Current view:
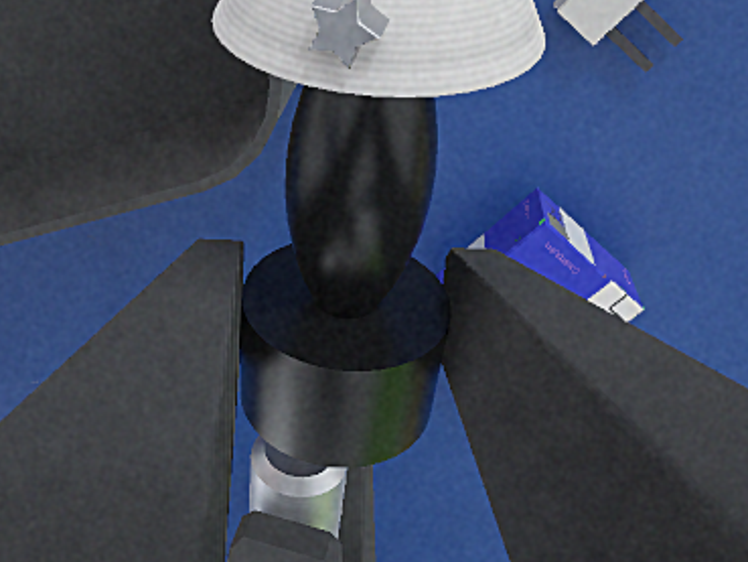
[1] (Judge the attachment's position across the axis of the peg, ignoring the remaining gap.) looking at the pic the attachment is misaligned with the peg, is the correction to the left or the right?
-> to the left
